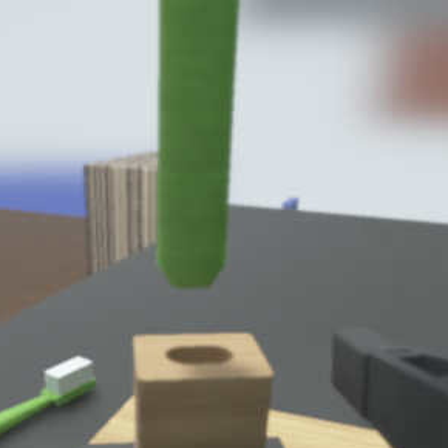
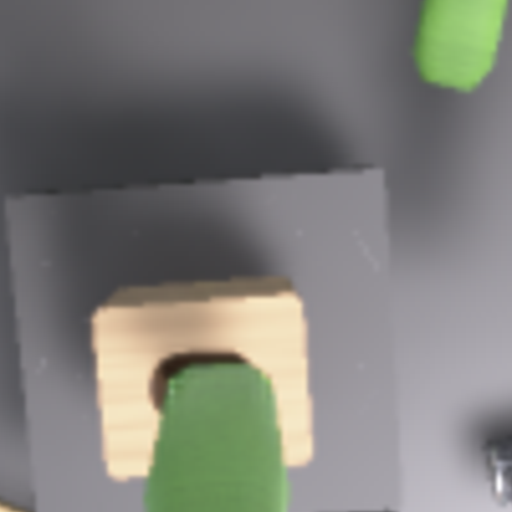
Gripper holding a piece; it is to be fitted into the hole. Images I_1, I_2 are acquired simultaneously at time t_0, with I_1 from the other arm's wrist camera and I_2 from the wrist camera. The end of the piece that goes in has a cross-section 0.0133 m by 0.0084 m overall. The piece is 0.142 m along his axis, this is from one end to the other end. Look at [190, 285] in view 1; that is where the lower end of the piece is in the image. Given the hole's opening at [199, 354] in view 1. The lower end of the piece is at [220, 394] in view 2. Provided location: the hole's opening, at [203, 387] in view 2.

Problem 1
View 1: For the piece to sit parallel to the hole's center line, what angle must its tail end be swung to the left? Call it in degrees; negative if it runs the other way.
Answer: 0
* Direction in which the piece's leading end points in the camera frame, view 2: [-0.01, -0.27, 0.96]
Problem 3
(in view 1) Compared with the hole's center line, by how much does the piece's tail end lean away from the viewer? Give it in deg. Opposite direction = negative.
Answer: +2
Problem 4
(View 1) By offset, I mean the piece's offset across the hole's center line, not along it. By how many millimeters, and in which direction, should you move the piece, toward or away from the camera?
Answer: 1.2 mm away from the camera
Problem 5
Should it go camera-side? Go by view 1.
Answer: No.
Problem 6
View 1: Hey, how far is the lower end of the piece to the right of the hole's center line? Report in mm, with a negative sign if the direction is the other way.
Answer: -2.2
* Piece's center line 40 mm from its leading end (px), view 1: [197, 53]
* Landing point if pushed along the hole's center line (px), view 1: [188, 356]
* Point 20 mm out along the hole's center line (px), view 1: [203, 260]
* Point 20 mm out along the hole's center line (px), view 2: [200, 407]
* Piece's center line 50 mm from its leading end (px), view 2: [217, 477]
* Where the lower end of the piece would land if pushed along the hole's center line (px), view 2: [221, 379]
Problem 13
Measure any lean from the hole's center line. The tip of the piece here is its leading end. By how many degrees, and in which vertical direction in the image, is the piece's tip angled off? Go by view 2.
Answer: 2° up
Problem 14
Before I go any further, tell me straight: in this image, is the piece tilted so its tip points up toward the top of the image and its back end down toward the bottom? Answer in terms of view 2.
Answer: Yes
